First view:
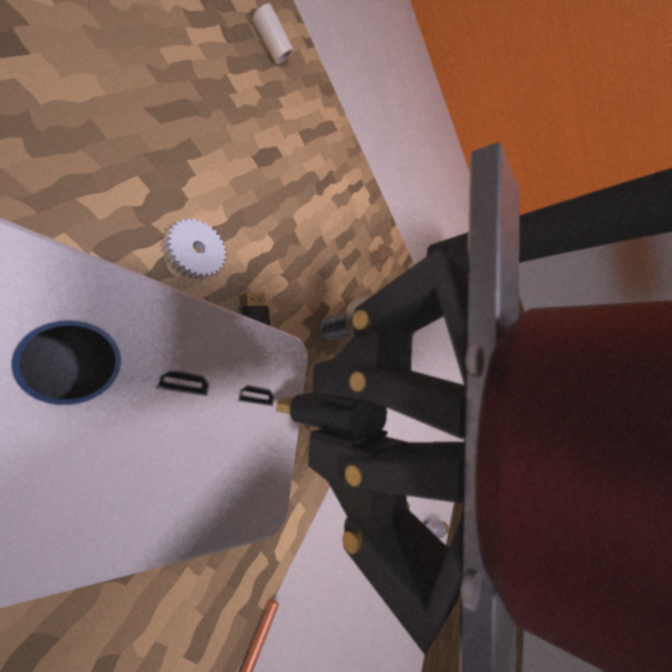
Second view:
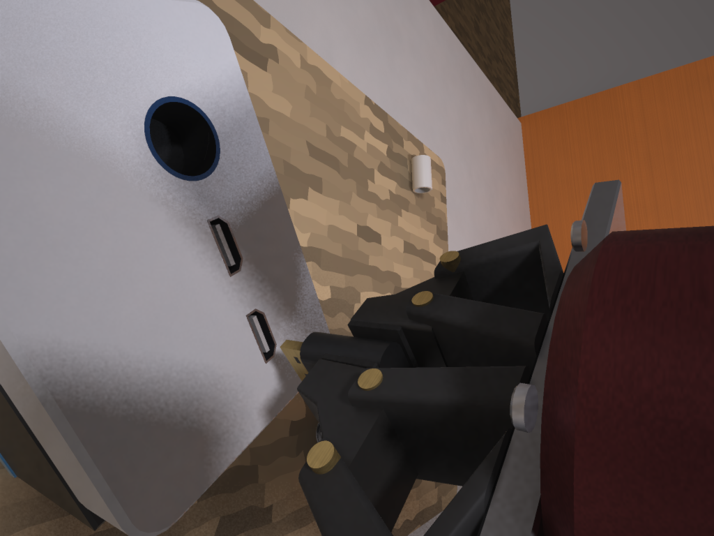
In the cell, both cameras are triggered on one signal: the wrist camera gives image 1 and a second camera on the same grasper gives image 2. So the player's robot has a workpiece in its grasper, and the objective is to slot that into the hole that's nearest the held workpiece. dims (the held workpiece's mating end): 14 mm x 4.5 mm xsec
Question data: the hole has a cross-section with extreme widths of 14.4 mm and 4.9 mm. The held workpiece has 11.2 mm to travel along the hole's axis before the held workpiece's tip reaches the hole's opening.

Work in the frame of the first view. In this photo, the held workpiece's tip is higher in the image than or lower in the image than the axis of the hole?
Lower
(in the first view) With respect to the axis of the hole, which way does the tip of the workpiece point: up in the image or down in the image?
Up
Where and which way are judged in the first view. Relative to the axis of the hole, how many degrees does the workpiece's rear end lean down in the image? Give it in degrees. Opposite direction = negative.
6
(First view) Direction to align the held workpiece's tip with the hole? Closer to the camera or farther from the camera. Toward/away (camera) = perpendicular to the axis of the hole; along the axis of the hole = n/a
Closer
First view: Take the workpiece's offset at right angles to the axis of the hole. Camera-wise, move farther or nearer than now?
Nearer
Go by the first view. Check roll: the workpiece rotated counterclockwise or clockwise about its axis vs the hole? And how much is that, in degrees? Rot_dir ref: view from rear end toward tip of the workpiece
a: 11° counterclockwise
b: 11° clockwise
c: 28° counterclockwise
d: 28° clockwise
a
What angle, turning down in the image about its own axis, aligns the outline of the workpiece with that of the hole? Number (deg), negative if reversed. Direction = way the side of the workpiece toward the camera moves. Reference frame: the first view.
-11
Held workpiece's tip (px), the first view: (291, 402)
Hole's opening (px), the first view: (257, 395)
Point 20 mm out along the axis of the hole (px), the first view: (297, 396)
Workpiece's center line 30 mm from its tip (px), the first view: (361, 416)
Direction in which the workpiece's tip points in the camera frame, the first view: [-0.77, 0.01, 0.64]
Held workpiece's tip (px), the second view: (296, 359)
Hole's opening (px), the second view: (263, 334)
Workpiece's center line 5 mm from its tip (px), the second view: (309, 362)
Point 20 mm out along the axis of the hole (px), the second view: (318, 338)
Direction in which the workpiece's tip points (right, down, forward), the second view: [-0.77, 0.01, 0.64]
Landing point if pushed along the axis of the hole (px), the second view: (267, 356)
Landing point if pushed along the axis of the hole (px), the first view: (270, 401)
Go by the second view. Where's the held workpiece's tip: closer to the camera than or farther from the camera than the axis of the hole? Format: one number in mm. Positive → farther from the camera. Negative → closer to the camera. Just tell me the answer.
3
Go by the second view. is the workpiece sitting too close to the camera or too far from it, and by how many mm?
too far from the camera, 3 mm
